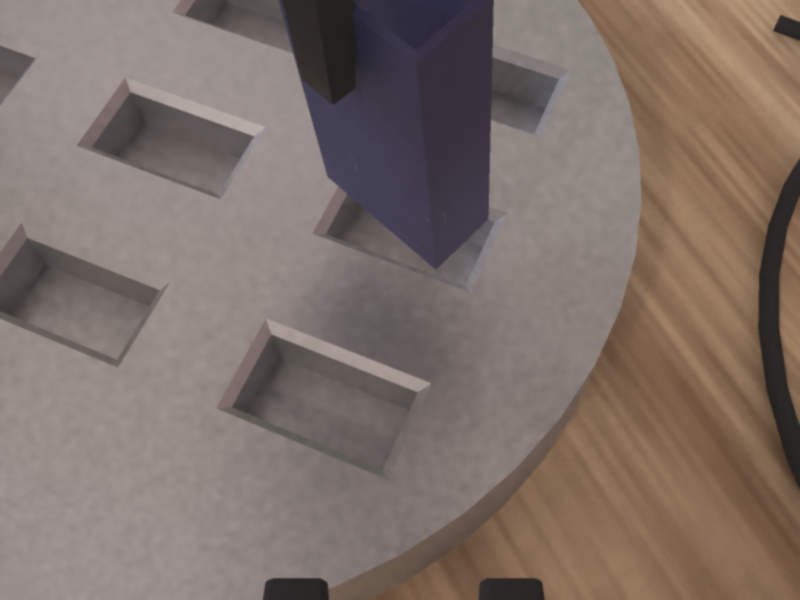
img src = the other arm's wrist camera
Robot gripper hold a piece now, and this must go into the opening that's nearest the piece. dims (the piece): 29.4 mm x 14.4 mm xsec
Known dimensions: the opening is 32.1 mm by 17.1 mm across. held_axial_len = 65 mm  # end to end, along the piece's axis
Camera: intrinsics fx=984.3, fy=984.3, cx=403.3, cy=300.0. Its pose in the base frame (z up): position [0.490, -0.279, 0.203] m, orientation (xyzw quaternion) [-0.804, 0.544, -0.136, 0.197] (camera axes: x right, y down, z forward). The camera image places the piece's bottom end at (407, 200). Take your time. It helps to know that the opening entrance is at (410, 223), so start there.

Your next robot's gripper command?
Swing the piece's upper end 4 degrees right and 5 degrees to the far side, pivoting on its tip. Turn it 22 degrees counterclockwise, as seen from its upper end. Move the piece 6.3 mm to the far side. Then push it straight in.
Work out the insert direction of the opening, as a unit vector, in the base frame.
[0.00, 0.00, -1.00]
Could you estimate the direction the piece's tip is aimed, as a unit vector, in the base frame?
[0.11, -0.04, -0.99]
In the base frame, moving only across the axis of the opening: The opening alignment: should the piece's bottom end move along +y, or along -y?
+y
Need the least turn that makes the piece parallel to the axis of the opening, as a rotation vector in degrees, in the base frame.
[2, 6, 0]
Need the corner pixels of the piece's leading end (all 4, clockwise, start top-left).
(335, 179), (380, 138), (481, 221), (435, 265)
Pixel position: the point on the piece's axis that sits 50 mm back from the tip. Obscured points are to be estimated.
(384, 36)
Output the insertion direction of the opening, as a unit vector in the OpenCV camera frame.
[0.00, 0.46, 0.89]
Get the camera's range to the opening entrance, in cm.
21.0 cm
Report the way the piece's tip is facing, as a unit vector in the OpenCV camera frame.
[0.07, 0.39, 0.92]
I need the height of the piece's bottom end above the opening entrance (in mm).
18.3 mm
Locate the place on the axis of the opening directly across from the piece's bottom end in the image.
(411, 173)
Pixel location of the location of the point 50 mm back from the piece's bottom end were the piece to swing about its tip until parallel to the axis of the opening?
(409, 12)
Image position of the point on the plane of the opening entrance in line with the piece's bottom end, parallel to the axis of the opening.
(406, 248)
